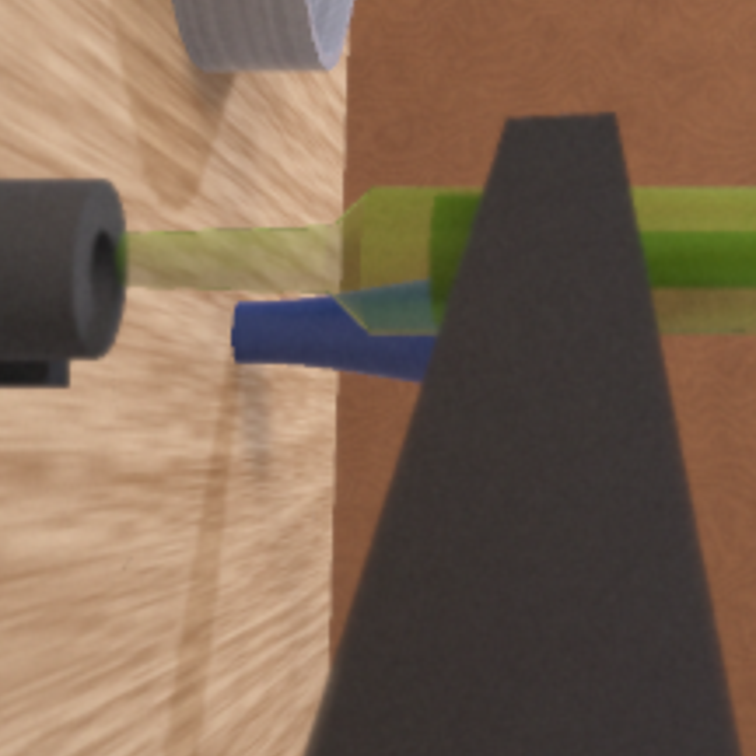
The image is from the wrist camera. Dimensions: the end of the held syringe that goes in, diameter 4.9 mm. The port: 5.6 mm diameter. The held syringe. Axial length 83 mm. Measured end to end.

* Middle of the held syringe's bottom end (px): (125, 259)
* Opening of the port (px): (102, 268)
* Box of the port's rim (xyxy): [89, 228, 114, 309]
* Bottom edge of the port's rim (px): (101, 309)
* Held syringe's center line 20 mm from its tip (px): (402, 259)
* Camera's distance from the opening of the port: 11.8 cm
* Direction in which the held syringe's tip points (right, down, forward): [-1.00, 0.00, 0.01]
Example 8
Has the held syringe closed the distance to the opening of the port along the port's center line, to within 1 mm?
Yes
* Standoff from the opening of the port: 1 mm
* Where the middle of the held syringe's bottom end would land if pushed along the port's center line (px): (117, 259)
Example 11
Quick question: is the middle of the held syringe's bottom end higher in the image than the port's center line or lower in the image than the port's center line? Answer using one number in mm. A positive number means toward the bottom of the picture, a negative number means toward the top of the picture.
-1
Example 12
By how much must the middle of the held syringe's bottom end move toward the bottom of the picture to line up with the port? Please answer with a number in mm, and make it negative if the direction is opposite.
1
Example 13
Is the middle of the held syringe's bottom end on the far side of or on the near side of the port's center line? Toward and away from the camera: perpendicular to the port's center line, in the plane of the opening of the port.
Far side
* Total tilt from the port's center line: 1 degree
